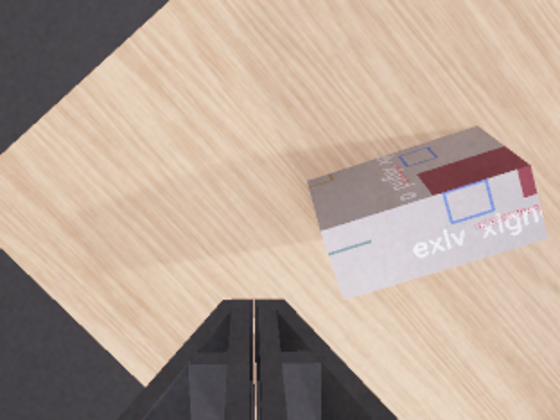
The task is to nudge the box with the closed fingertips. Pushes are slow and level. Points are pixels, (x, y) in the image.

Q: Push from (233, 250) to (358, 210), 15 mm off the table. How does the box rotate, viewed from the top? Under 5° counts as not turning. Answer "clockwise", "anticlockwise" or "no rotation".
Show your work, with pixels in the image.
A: In the image, it goes mostly right.
The center of mass is at (415, 206). Projected to the push's height, it's at (407, 195).
The push's line passes through the center of mass.
Pushing right, through the center of mass, slides it with almost no turn.
Answer: no rotation
